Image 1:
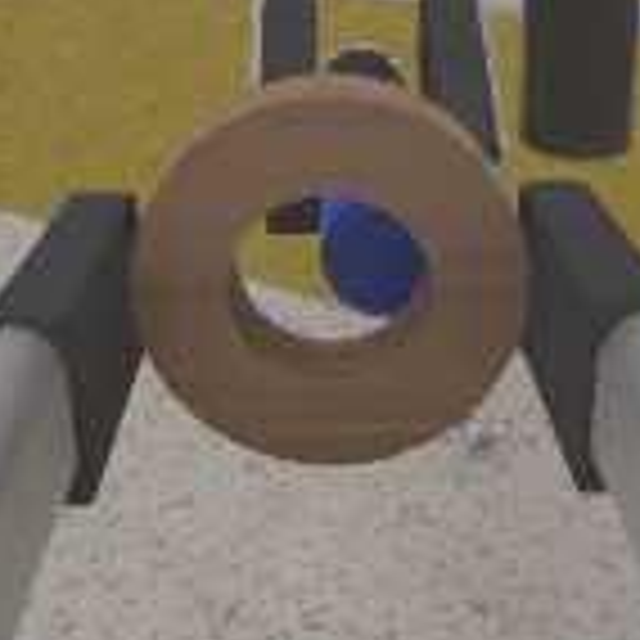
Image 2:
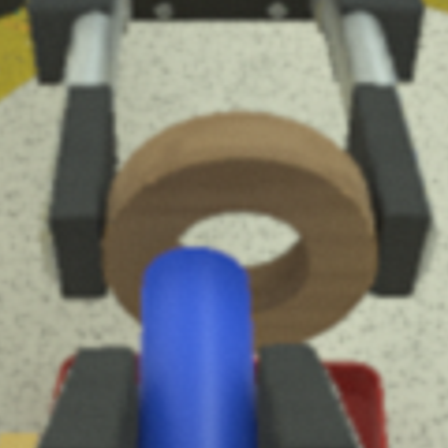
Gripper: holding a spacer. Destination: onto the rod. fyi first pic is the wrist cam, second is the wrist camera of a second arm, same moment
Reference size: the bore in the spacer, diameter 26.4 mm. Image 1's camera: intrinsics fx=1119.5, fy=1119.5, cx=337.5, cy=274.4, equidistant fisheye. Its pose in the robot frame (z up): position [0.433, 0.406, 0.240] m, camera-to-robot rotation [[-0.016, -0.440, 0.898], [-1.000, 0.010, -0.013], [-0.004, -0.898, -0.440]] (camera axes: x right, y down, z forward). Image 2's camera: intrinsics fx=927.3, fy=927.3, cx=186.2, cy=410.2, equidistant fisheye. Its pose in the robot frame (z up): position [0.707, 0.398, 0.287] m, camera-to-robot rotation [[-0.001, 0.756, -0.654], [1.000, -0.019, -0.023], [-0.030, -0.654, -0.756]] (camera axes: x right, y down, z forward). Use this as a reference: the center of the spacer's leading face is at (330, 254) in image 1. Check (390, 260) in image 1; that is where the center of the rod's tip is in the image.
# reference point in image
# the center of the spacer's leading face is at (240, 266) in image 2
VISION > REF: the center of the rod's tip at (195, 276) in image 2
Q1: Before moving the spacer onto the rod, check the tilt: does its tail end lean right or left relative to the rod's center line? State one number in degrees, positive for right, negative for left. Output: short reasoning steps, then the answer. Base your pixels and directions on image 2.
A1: Leading end at (240, 266)
10 mm back along its center line: (239, 231)
If it were straight, that would be at (238, 230)
The difference has a component of 1.0 px right
At about 5.15 px/mm, that's 1.0 / 5.15 = 0.2 mm
Its tail end leans asin(0.2 / 10) = 1° that way, so its leading end points left
Final answer: +1
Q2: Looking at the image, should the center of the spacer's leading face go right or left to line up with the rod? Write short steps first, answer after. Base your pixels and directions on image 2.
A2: Leading end at (240, 266), rod at (195, 276)
Gap along the axis ≈ 1.0 mm
Pushed straight on, it lands at (240, 270)
Its miss has a component of 44.9 px right
Scale that way ≈ 5.36 px/mm
Offset = 44.9 / 5.36 = 8.4 mm
Final answer: left
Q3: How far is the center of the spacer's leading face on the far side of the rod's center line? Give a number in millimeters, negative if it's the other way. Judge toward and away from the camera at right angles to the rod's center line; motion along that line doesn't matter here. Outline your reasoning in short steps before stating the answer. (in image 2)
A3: Image 2: leading end at (240, 266), rod at (195, 276)
Image 1: leading end at (330, 254), rod at (390, 260)
Let g be the gap along the axis, d the offset away from image 2's camera, and s the offset to the right in image 2
s ≈ 8.4 mm
In image 2 it looks 1.7 mm out along the axis: 0.72 g - 0.69 d + 0.02 s = 1.7
In image 1 it looks -2.2 mm out along the axis: 0.35 g + 0.92 d - 0.18 s = -2.2
Solving: g = 1.0 mm, d = -1.1 mm
Final answer: -1.1
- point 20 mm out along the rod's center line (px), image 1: (399, 315)
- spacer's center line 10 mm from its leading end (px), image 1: (329, 281)
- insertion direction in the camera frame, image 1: [-0.02, -0.36, 0.93]
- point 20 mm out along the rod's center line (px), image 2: (194, 205)
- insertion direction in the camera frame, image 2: [0.00, 0.81, -0.58]
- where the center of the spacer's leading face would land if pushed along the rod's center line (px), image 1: (330, 252)
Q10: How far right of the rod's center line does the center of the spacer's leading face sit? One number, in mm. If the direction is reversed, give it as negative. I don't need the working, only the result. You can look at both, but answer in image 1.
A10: -8.2
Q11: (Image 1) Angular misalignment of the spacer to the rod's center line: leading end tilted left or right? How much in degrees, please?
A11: 1° right
